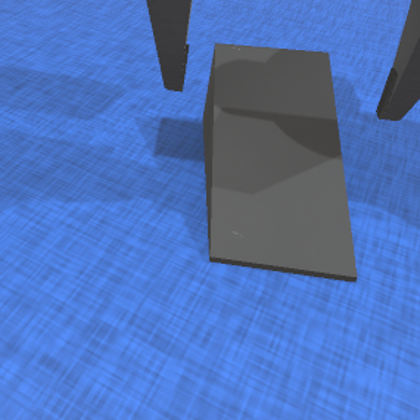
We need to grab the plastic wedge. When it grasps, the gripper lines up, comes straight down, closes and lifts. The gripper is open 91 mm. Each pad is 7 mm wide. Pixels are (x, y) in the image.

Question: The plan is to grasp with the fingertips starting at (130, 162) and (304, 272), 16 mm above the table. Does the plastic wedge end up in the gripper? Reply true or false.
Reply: false
